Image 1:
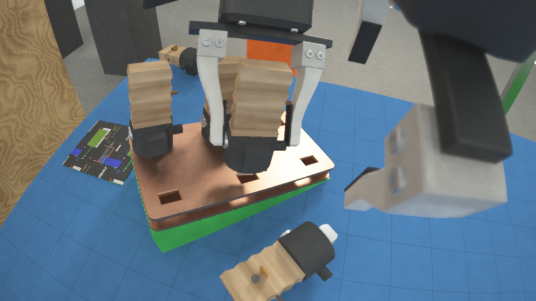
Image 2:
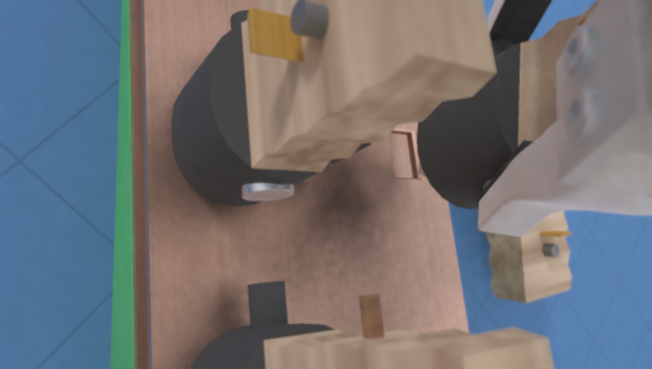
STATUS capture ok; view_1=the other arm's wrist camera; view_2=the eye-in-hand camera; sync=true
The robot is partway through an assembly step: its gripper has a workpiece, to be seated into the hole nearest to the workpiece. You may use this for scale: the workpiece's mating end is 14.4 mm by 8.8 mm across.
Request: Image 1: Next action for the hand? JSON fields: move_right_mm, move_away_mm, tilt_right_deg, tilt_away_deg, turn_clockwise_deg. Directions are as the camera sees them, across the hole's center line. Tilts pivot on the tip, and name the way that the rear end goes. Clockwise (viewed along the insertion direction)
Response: {"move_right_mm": 3.0, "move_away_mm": 3.6, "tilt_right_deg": 1, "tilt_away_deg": -2, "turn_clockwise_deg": -18}
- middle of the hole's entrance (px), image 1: (247, 176)
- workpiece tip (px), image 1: (244, 171)
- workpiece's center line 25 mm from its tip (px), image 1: (249, 145)
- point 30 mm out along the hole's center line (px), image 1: (254, 147)
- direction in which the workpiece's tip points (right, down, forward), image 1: [-0.19, 0.76, 0.62]
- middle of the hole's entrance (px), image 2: (405, 153)
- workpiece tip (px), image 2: (428, 160)
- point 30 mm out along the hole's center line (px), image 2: (482, 119)
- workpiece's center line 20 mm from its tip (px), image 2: (480, 138)
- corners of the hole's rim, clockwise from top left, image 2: (390, 129), (413, 131), (419, 177), (396, 176)
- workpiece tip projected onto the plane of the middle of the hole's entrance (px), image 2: (409, 168)
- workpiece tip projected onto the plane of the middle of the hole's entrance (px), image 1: (243, 179)
